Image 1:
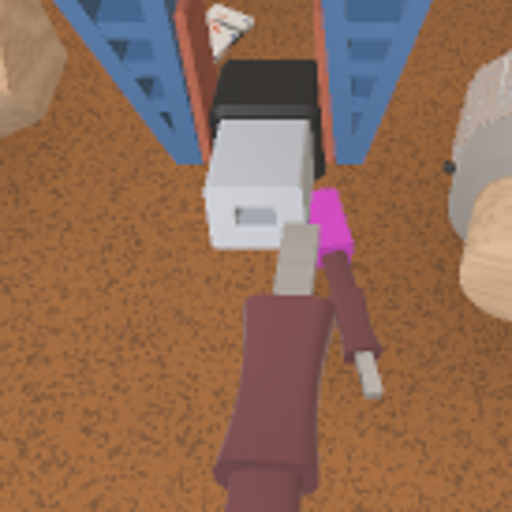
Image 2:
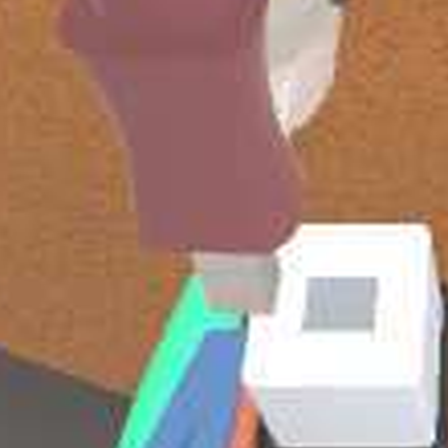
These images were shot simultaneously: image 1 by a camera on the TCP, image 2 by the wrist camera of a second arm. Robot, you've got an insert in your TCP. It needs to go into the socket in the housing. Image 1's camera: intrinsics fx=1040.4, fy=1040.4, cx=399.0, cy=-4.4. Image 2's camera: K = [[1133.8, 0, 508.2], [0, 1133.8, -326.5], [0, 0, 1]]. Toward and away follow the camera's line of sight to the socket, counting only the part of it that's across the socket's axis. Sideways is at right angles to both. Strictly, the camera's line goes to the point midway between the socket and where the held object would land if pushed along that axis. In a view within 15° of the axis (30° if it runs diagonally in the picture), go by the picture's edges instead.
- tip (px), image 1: (302, 230)
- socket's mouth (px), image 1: (256, 218)
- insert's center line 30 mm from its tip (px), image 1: (266, 481)
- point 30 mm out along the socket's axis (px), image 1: (217, 447)
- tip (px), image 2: (247, 293)
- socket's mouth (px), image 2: (339, 301)
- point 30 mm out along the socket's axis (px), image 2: (259, 58)
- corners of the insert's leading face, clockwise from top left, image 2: (221, 271), (282, 274), (273, 316), (210, 313)
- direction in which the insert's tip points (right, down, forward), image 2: [0.00, 0.81, 0.59]
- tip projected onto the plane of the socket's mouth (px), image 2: (253, 308)
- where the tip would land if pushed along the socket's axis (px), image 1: (303, 216)
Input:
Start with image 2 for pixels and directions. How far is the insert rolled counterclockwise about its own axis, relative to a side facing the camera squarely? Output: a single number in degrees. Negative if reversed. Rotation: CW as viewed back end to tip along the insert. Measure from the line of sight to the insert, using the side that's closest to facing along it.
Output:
-28
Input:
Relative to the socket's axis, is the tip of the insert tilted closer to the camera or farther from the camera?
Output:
closer
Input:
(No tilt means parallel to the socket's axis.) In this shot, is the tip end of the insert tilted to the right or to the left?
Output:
It's tilted to the left.
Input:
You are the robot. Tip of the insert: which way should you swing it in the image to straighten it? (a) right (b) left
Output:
a
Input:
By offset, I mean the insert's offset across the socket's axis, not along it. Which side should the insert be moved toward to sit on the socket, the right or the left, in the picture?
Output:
right
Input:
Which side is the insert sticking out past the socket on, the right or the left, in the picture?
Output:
left
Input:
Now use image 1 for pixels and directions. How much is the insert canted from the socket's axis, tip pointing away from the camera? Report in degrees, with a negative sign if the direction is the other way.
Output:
-5
